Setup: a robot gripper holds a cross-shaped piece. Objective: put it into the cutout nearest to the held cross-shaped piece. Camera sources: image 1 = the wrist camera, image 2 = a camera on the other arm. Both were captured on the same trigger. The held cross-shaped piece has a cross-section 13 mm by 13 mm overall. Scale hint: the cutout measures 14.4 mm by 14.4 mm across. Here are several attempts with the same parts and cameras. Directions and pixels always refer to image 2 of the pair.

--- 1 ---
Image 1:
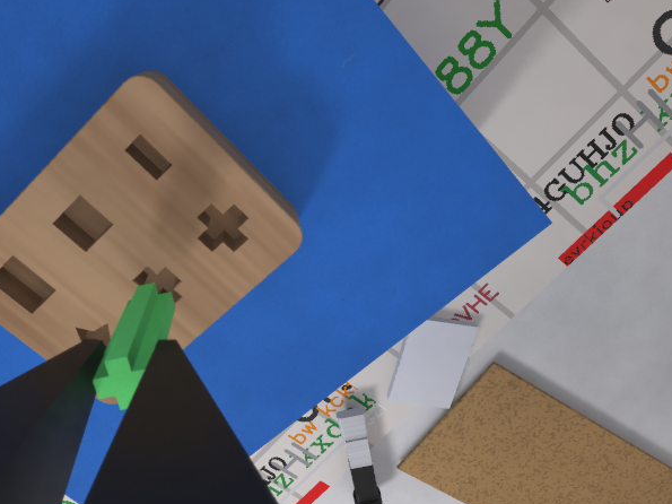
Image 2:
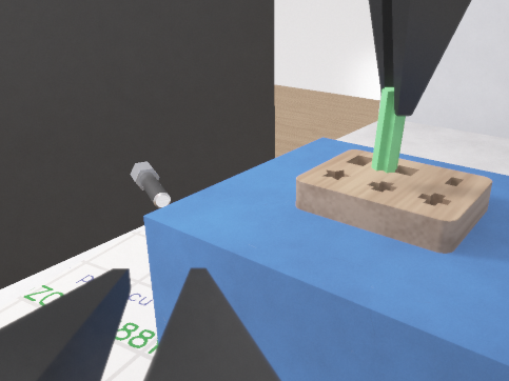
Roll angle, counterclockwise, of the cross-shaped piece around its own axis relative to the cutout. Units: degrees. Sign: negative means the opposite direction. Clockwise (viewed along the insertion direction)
-32.3

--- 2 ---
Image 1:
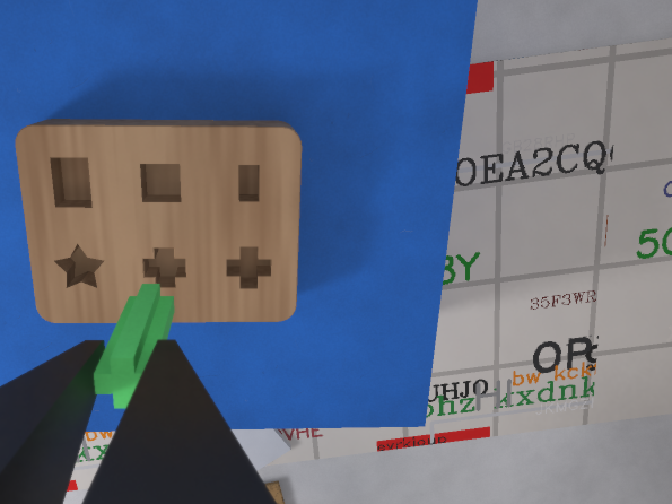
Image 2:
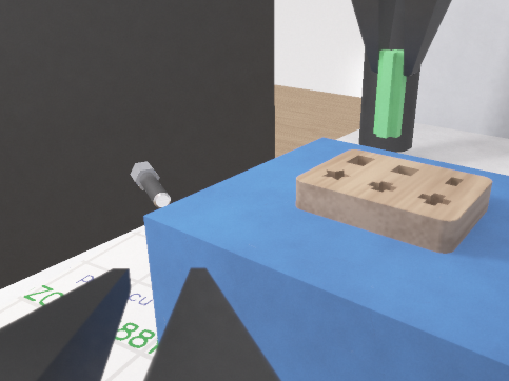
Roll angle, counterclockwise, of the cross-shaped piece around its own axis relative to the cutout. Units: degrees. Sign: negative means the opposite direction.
0.0
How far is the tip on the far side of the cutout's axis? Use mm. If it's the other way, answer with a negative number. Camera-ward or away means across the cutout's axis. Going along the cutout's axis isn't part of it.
0.0

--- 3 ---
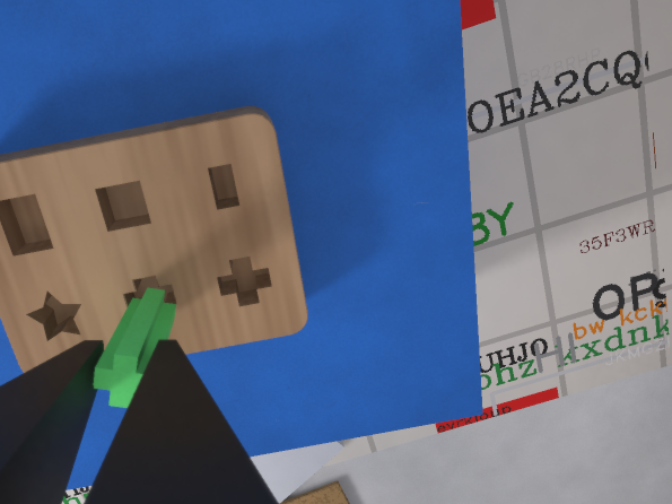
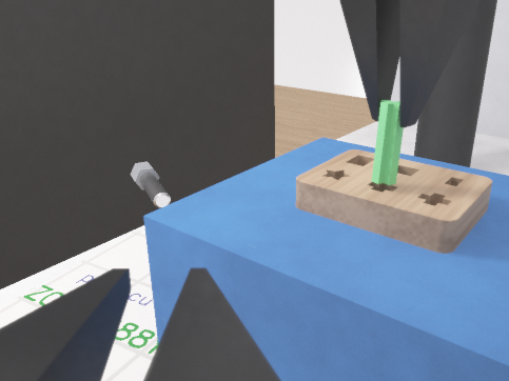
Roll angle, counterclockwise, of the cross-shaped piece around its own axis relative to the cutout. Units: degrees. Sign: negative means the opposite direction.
-20.4
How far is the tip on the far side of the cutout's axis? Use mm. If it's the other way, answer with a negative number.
-1.9

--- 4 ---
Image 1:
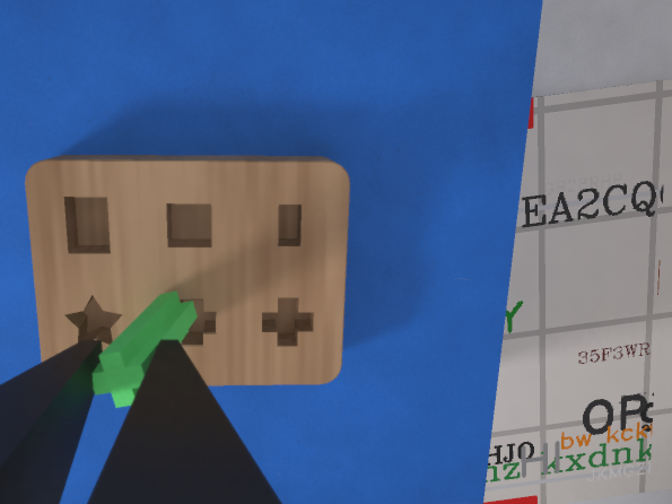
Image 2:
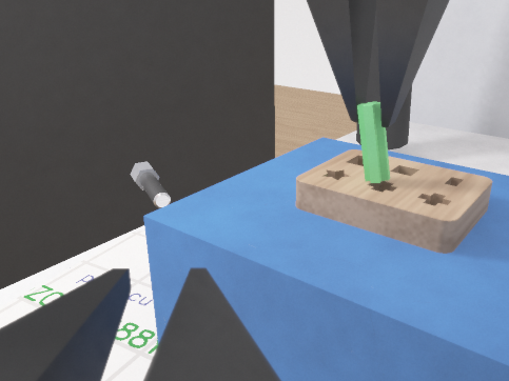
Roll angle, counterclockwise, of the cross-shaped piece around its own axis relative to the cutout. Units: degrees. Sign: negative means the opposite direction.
+15.0
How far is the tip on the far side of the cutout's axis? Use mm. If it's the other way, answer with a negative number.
+5.5
